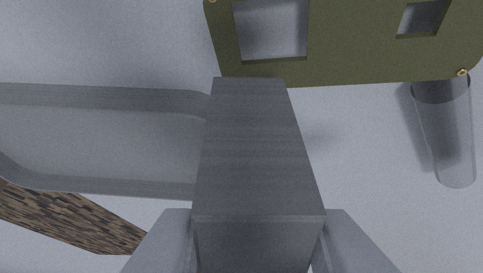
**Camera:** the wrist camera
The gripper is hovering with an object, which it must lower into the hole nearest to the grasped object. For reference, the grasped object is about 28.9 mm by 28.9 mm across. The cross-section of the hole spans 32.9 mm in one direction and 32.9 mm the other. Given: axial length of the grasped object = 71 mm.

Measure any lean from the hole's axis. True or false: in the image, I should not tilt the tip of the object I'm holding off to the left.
True
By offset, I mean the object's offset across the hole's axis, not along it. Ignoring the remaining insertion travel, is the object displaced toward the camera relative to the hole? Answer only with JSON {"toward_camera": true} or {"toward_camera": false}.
{"toward_camera": false}
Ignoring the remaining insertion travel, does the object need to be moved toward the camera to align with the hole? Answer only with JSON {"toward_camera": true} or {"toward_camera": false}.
{"toward_camera": true}
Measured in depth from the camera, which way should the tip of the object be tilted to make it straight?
Toward the camera
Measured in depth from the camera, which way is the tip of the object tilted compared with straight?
Away from the camera
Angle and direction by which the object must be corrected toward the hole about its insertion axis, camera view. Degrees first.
10° counterclockwise
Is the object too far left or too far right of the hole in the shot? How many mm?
Left, 8.6 mm
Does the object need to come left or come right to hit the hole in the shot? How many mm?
Right, 8.6 mm
